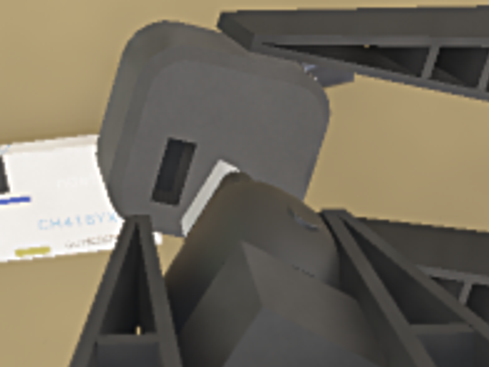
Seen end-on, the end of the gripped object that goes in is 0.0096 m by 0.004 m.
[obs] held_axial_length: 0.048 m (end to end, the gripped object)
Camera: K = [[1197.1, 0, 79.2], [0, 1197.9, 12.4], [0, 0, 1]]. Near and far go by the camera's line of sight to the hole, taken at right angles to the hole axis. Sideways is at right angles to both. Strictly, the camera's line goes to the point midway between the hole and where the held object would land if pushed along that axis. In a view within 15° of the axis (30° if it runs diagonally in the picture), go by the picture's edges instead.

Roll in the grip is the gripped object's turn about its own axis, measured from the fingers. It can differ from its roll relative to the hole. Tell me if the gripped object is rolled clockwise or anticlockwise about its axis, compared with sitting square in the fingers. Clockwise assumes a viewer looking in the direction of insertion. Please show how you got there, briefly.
Across its tip, its midline runs from x=195, y=225 to x=232, y=167
Square in the fingers, that would run from x=213, y=230 to x=213, y=163
So it's rolled about 31° clockwise
Final answer: clockwise

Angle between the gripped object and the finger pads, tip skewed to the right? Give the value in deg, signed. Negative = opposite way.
0

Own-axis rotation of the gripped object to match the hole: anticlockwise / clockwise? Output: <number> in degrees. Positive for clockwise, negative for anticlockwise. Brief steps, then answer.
Across its tip, its midline runs from x=195, y=225 to x=232, y=167
Matched to the hole, that would run from x=203, y=229 to x=224, y=164
So it's rolled about 14° clockwise
Final answer: -14

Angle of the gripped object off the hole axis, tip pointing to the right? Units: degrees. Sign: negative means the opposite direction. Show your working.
Tip at x=213, y=196
30 mm back along its center line: x=250, y=314
If it were straight, that would be at x=277, y=310
The difference has a component of 25.6 px to the left
At about 9.77 px/mm, that's 25.6 / 9.77 = 2.6 mm
Its rear end leans asin(2.6 / 30) = 5° that way, so its tip points to the right
Final answer: +5

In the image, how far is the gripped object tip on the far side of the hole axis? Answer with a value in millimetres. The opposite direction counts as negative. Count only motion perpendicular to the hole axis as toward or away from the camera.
-3.1

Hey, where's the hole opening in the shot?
x=173, y=172

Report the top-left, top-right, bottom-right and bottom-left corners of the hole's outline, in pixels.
x=168, y=137, x=197, y=143, x=177, y=206, x=150, y=200

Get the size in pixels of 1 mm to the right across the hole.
7.0

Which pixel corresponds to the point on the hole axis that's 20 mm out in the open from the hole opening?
x=202, y=230

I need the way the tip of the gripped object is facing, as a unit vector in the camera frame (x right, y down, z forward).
[-0.02, -0.25, 0.97]

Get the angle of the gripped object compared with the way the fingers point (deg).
0 degrees

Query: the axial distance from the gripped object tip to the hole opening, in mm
19.5 mm

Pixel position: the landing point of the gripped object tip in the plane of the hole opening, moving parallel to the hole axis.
x=183, y=143
